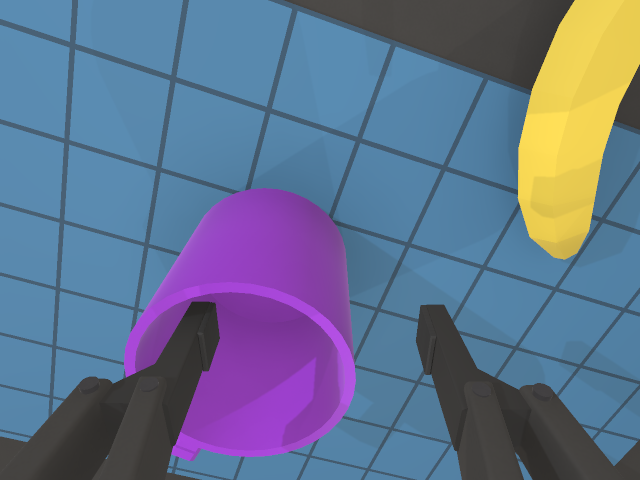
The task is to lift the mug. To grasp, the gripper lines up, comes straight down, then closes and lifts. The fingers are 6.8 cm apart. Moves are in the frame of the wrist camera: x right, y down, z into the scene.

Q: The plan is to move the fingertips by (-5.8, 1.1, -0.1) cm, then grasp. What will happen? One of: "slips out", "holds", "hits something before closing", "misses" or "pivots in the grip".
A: holds
